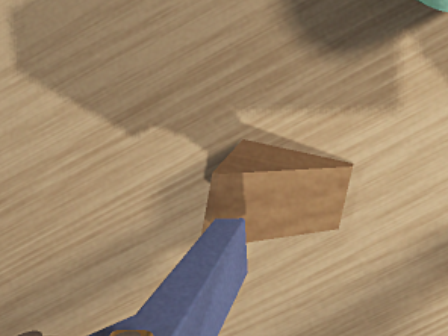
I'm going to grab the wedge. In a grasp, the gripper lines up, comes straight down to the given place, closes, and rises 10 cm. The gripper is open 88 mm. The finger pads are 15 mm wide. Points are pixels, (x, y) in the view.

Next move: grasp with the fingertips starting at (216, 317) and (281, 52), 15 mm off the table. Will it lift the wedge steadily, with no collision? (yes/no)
yes
